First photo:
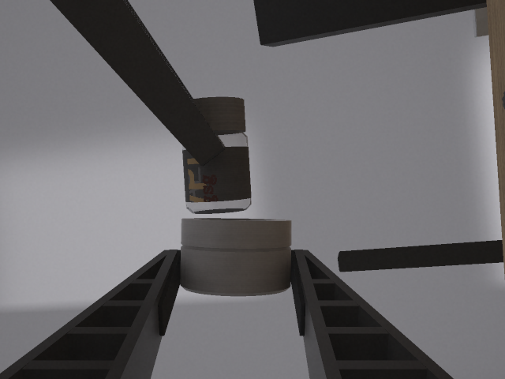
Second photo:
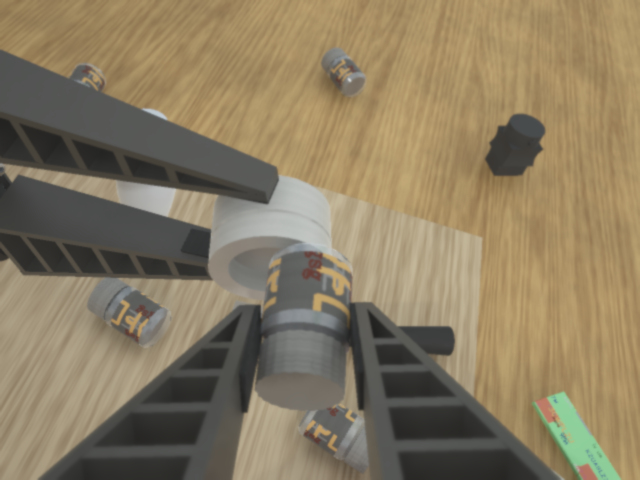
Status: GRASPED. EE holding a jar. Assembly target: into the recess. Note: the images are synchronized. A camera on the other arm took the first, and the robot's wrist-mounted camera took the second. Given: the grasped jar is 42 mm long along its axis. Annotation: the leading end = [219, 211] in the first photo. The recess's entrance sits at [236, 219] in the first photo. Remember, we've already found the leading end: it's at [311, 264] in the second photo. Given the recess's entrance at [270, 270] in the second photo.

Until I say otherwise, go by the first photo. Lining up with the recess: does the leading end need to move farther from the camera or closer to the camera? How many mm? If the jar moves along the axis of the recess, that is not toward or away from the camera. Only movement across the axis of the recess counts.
closer, 13.9 mm
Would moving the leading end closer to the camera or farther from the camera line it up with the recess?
closer
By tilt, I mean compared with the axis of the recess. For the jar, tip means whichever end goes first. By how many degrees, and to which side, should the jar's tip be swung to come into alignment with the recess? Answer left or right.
4 degrees, left
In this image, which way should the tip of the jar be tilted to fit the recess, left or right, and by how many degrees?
Left, 4 degrees
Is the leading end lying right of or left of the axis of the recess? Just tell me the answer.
left
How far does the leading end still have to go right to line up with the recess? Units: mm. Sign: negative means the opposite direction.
6.5
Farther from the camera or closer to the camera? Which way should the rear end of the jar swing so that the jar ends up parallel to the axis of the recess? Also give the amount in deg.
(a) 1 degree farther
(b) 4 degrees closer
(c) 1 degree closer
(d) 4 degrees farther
d
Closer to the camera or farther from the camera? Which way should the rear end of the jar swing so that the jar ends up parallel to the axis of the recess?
farther
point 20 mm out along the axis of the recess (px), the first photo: [237, 163]
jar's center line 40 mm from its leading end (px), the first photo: [212, 106]
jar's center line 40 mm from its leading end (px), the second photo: [300, 386]
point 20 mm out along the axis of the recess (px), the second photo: [268, 328]
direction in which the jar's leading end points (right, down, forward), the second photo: [0.07, -0.79, 0.62]
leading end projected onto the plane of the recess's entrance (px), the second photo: [311, 256]
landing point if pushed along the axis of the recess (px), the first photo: [219, 218]
